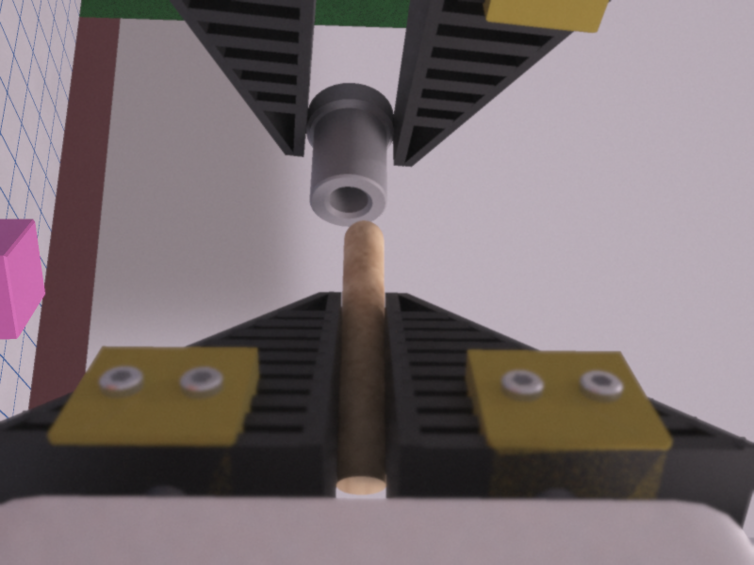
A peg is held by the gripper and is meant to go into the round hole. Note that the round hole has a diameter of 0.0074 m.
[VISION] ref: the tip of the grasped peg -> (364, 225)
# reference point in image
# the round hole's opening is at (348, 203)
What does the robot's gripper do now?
Shift the peg 2.9 mm to the left. Then guide it straight in.
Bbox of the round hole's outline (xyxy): [328, 189, 368, 215]
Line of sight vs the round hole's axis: 48 degrees
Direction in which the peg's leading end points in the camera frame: [0.00, -0.81, 0.58]
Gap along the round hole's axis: 5.4 mm
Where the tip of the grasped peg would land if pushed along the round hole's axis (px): (364, 203)
